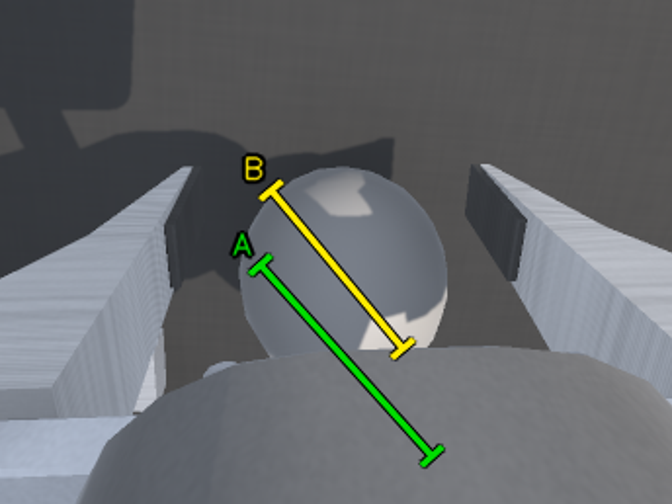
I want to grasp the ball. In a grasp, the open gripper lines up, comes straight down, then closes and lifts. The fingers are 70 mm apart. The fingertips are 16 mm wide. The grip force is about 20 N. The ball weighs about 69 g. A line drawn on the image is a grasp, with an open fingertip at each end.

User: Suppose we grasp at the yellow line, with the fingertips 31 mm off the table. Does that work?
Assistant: Yes
